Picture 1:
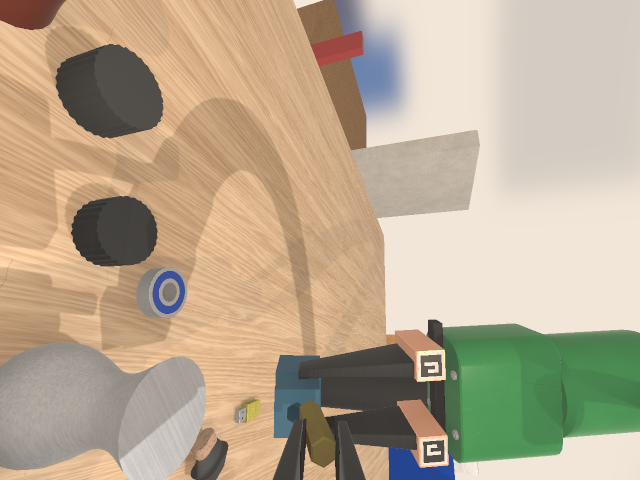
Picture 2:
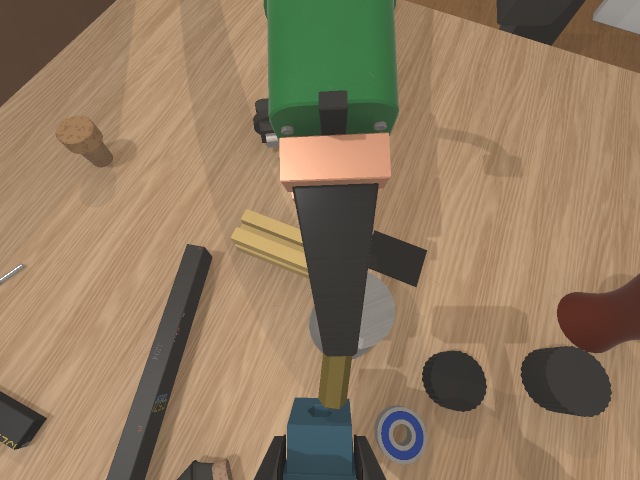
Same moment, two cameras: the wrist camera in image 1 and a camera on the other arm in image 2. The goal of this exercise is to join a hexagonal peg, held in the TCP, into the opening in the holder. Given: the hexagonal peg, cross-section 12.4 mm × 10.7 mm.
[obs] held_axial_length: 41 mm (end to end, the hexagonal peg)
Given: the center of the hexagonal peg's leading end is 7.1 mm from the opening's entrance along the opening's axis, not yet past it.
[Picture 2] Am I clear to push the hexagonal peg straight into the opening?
No. Tilt the hexagonal peg's tail end 6 degrees left and 9 degrees farther from the camera, pivoting on its tip. Move the hexagonal peg 5.0 mm left and 7.0 mm farther from the camera. Then push it straight in.
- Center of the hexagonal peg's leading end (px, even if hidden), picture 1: (309, 411)
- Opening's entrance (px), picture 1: (296, 413)
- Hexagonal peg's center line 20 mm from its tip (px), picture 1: (315, 429)
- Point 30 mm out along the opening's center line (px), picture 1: (294, 449)
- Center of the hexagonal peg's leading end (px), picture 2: (332, 401)
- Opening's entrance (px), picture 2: (320, 410)
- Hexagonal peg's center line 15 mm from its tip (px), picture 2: (335, 369)
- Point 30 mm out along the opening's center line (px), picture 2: (320, 343)
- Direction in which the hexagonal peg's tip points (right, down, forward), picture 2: [-0.10, 0.99, 0.12]
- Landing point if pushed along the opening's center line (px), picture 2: (332, 418)
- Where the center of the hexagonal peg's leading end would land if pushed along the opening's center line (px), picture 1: (309, 404)
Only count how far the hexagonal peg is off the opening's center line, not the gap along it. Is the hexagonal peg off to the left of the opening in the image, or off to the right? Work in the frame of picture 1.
It's off to the right.
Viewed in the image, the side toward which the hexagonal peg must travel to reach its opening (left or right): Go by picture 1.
Left
